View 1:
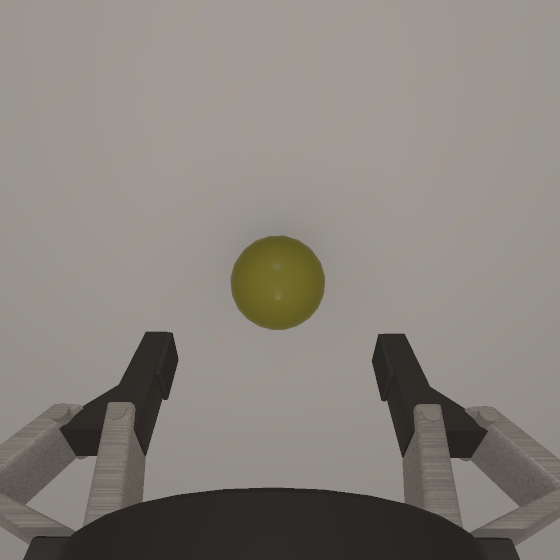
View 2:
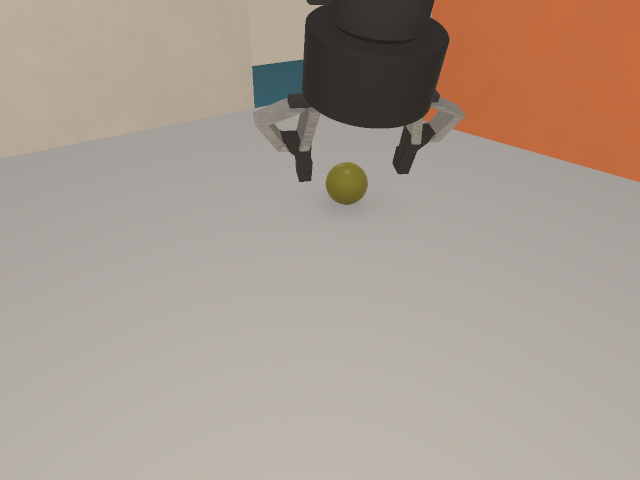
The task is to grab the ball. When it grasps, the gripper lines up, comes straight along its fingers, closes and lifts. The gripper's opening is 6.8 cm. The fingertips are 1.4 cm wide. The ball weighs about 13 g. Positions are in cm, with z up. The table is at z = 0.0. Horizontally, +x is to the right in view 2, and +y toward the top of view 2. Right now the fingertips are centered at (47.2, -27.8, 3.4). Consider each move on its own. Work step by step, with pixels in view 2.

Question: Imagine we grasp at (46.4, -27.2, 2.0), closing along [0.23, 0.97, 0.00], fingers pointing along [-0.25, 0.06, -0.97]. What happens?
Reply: Open fingertips: (333, 204) and (349, 169)
Their height above the table: 2.0 cm
Way in: clear.
The fingers overlap it by 1.5 cm from their tips.
Width at the pads: 3.3 cm
Once gripped, the pads press on it about 10° from head-on.
Weight: about 13 g
Center of mass: (346, 183)
The pads can hold that.
Answer: It's held firmly, and lifts cleanly.

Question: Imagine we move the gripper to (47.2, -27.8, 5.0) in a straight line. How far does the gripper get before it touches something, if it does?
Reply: Path of the gripper's tip: (353, 172) to (354, 151)
Height above the table: 3.4 cm to 5.0 cm
Nothing is in the way.
Answer: All the way
